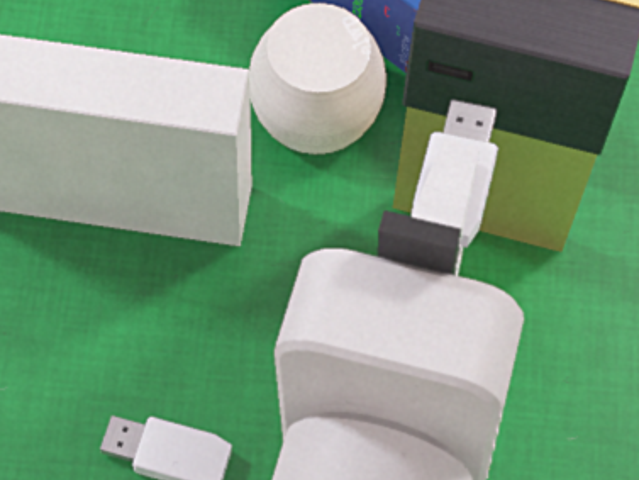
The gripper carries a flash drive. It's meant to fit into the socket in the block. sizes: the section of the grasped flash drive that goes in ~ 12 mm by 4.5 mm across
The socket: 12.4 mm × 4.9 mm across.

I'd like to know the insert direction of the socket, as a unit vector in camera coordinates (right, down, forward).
[0.28, -0.87, 0.41]
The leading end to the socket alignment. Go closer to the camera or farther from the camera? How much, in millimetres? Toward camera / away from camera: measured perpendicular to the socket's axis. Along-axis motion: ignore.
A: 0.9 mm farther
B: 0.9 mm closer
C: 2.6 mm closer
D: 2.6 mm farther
D
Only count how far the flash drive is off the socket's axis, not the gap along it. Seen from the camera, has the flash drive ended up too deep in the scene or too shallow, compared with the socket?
Too shallow
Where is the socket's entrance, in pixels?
(450, 71)
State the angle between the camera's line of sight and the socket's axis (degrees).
58 degrees
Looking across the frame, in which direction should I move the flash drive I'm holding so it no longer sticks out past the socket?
To the left.
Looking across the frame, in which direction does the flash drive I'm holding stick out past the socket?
To the right.
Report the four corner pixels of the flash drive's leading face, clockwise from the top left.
(451, 99), (496, 108), (494, 118), (450, 109)
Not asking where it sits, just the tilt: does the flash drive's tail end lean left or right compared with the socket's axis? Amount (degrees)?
right, 1 degree
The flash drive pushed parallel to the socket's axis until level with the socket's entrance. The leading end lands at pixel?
(483, 74)
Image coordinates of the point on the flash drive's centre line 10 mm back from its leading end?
(465, 139)
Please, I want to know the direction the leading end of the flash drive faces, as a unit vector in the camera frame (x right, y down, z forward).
[0.26, -0.85, 0.46]
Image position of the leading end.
(473, 109)
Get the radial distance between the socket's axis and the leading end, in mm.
9.2 mm
